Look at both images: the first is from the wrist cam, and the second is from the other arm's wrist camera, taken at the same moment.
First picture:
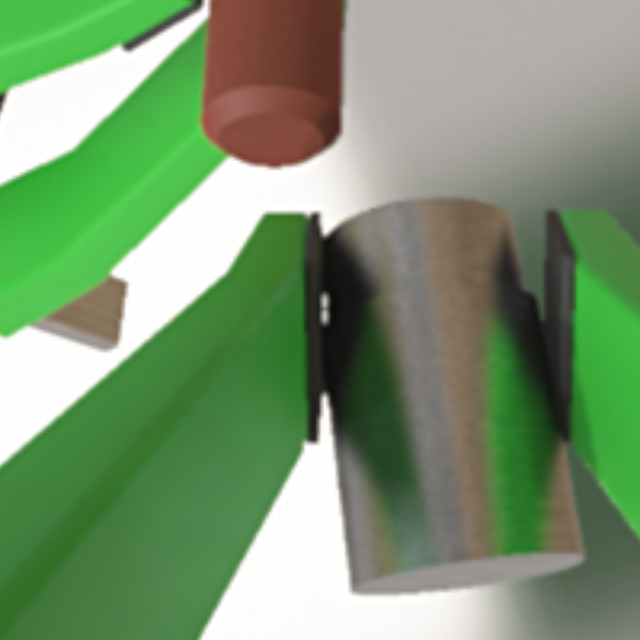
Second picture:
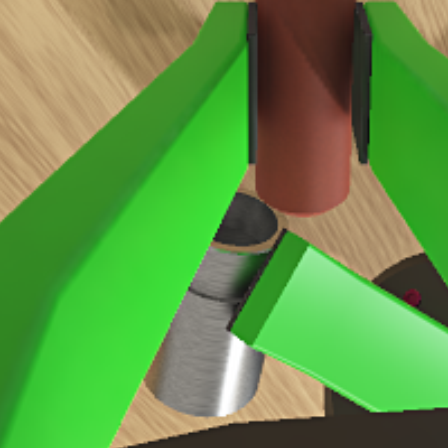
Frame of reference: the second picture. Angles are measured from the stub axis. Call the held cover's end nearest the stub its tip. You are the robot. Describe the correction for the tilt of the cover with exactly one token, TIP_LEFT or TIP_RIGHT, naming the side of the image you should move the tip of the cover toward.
TIP_LEFT

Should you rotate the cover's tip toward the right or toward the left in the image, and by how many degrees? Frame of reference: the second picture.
Toward the left, 11°

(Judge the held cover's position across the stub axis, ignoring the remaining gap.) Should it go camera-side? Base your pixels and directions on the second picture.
Yes.

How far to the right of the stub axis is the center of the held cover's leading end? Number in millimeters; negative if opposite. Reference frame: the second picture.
-11.9

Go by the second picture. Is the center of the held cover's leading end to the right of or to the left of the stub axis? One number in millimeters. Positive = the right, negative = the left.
-11.9
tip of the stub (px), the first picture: x=271, y=141
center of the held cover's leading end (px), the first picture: x=415, y=234
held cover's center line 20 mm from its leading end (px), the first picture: x=443, y=421
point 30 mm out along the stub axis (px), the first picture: x=260, y=404
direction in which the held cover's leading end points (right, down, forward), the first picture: [-0.13, -0.92, 0.37]
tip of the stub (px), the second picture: x=302, y=196
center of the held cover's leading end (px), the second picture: x=232, y=216
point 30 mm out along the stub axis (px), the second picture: x=300, y=342
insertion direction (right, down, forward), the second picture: [0.00, -0.93, -0.38]
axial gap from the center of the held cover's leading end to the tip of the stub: 10.7 mm
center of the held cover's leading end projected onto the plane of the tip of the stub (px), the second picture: x=231, y=164
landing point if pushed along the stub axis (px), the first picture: x=413, y=148
